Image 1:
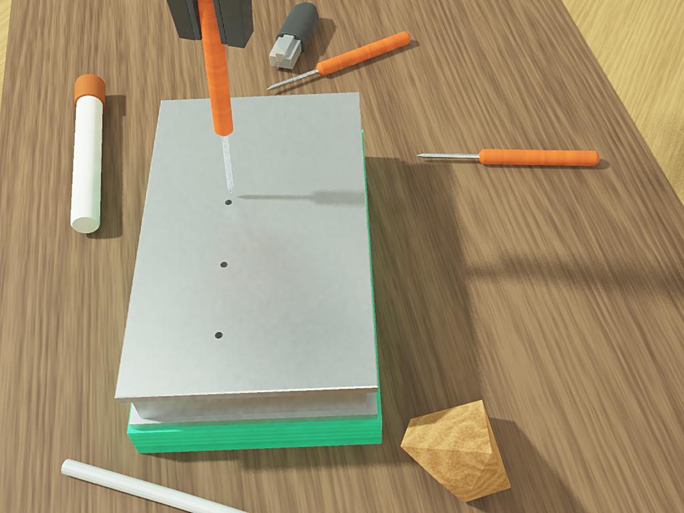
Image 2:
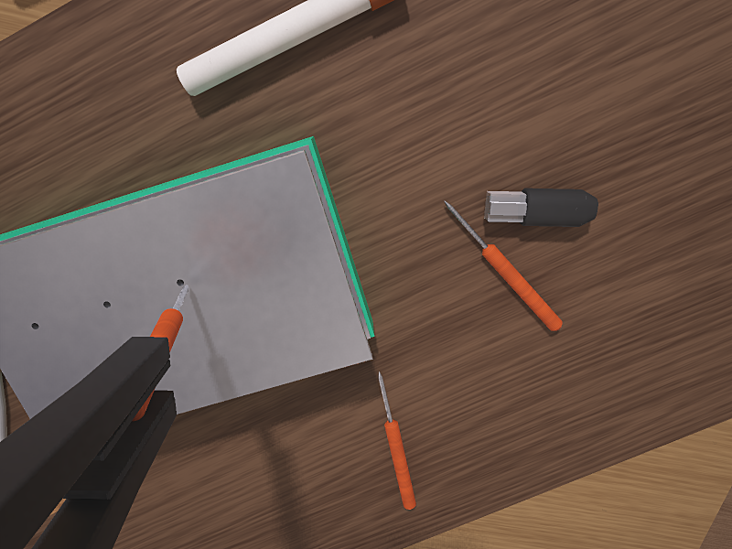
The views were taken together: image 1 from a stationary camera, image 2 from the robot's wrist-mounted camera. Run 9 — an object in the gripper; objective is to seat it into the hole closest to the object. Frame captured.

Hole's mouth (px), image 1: [228, 202]
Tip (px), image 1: [231, 192]
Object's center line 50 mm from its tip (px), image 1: [218, 79]
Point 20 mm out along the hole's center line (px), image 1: [220, 165]
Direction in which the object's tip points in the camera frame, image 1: [-0.02, 0.68, 0.73]
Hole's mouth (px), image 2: [180, 282]
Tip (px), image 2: [187, 285]
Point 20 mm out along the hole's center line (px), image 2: [162, 302]
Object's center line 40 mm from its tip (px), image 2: [165, 333]
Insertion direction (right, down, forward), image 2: [-0.03, -0.33, 0.95]
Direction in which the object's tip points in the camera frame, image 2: [-0.14, -0.34, 0.93]
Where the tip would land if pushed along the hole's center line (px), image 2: [188, 283]
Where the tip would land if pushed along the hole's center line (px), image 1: [231, 196]

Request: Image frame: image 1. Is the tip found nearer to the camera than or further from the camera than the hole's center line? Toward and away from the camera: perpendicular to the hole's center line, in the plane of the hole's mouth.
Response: Further

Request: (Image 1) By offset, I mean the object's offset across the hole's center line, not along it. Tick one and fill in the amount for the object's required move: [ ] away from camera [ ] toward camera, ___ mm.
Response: Toward camera, 2.6 mm

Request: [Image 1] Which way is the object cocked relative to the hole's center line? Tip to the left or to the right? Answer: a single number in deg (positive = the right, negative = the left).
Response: -4

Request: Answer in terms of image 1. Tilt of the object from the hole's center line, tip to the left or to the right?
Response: Left

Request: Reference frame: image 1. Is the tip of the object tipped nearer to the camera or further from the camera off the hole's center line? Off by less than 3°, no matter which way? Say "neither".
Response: Nearer

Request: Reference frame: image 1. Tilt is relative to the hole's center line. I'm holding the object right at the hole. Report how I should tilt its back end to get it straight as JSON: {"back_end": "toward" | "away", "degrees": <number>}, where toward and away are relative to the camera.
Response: {"back_end": "toward", "degrees": 5}

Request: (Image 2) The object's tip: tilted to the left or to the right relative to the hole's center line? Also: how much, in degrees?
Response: Left, 7°

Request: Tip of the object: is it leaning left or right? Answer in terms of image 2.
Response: Left.
